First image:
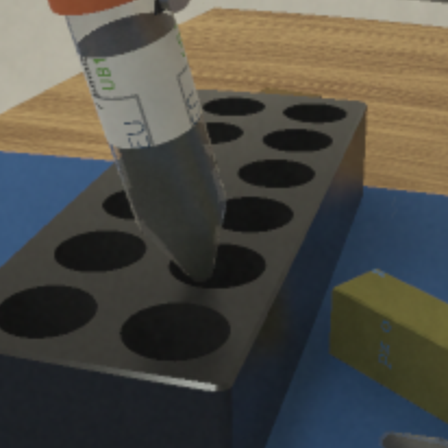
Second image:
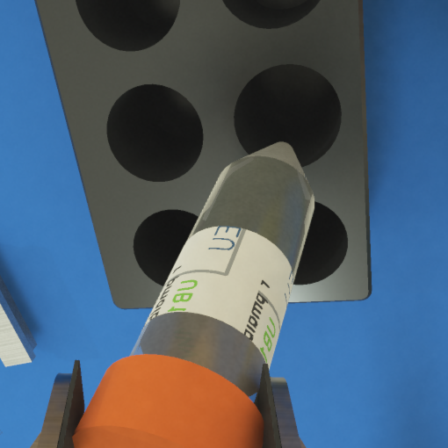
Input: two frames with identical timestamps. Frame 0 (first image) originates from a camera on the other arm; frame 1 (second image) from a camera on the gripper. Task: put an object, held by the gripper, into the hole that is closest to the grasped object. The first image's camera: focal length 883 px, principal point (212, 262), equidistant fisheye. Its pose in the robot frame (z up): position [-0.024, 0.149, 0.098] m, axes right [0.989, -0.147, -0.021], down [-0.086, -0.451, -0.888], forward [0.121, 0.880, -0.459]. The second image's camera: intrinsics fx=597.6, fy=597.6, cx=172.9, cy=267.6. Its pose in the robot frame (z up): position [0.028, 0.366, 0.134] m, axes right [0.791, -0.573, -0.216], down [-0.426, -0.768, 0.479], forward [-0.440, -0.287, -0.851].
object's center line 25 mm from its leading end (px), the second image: (256, 217)
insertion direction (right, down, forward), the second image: [0.22, -0.48, 0.85]
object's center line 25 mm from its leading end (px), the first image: (174, 187)
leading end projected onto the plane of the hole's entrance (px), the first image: (202, 277)
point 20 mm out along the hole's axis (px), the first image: (215, 188)
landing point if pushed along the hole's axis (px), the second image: (282, 150)
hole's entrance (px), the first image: (217, 265)
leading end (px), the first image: (202, 274)
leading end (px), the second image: (282, 151)
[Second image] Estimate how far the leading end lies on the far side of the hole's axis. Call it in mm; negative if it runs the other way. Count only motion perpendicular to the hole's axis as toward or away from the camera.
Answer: 7.3
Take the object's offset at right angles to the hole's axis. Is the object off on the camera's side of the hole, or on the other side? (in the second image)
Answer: the other side
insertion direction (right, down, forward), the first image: [0.02, 0.89, 0.46]
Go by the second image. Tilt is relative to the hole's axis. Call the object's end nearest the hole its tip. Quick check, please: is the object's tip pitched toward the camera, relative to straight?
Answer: Yes
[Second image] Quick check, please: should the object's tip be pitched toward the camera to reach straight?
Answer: No
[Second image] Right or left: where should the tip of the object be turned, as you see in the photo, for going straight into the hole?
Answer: left
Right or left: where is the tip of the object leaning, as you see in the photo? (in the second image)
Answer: right
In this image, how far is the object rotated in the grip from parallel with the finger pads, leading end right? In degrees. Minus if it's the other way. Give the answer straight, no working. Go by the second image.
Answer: 18
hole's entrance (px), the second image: (286, 119)
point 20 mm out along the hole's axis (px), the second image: (281, 146)
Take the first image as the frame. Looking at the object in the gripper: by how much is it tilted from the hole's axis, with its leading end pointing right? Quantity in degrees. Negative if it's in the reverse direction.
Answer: 13
